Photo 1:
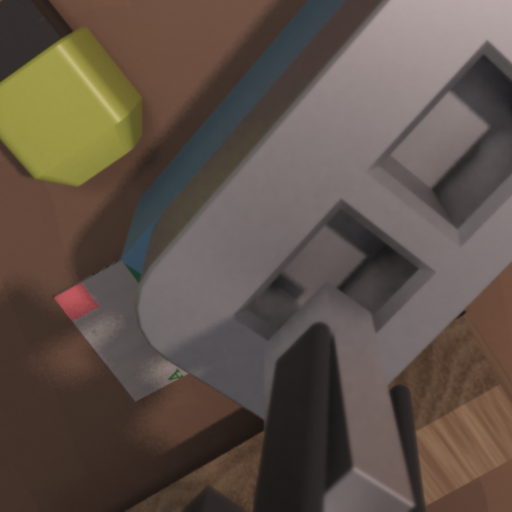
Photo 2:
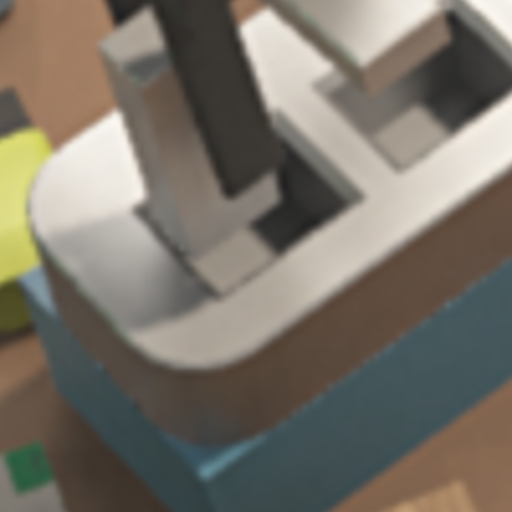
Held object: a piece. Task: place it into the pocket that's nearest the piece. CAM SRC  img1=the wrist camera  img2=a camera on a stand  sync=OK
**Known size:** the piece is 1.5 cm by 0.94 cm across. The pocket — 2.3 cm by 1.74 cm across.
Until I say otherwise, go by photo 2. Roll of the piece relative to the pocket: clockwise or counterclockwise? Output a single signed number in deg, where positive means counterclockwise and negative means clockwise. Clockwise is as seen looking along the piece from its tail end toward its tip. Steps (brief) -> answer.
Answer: Across its tip, its midline runs from (174, 242) to (259, 180)
Matched to the pocket, that would run from (174, 242) to (259, 180)
So it's rolled about 0°
Final answer: 0
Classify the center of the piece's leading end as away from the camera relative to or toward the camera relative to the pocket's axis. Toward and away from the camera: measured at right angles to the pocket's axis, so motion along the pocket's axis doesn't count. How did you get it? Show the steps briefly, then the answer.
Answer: Photo 2: tip at (217, 211), pocket at (248, 203)
Photo 1: tip at (317, 328), pocket at (334, 294)
Let g be the gap along the axis, d the offset away from photo 2's camera, and s the offset to the right in photo 2
s ≈ -4.4 mm
In photo 2 it looks -0.2 mm out along the axis: 0.6 g + 0.8 d + 0.01 s = -0.2
In photo 1 it looks 4.6 mm out along the axis: 0.51 g - 0.84 d - 0.16 s = 4.6
Solving: g = 3.3 mm, d = -2.7 mm
Final answer: Toward
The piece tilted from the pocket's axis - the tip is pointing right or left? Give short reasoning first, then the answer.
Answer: Tip at (217, 211)
20 mm back along its center line: (192, 124)
If it were straight, that would be at (196, 121)
The difference has a component of 5.3 px left
At about 7.52 px/mm, that's 5.3 / 7.52 = 0.7 mm
Its tail end leans asin(0.7 / 20) = 2° that way, so its tip points right
Final answer: Right
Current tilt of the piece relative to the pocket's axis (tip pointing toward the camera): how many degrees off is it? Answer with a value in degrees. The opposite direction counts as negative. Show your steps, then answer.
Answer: If it were straight, the piece would be seen about 37° from end-on
It's seen about 36° from end-on
Its tail end leans 37 - 36 = 1° toward the camera, so its tip points away from the camera
Final answer: -1
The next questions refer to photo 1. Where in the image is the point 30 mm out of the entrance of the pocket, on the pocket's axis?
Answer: (361, 414)
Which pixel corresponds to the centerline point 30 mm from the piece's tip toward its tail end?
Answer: (332, 466)
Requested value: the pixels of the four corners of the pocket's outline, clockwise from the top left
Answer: (341, 213), (421, 273), (328, 369), (247, 315)
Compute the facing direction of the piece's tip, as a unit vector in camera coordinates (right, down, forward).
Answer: [-0.10, -0.39, 0.91]
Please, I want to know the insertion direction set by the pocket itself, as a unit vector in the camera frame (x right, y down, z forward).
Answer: [-0.13, -0.37, 0.92]
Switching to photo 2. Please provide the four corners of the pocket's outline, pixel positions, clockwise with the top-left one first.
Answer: (145, 210), (275, 120), (350, 196), (220, 288)
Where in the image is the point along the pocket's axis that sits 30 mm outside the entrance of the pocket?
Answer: (218, 67)
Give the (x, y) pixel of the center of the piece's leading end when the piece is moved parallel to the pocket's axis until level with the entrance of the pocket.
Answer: (220, 225)
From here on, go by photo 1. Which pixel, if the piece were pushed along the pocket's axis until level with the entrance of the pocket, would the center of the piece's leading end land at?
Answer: (315, 317)
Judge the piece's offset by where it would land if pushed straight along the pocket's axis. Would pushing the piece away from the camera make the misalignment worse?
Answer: Yes
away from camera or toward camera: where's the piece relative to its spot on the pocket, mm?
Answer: away from camera, 3.5 mm
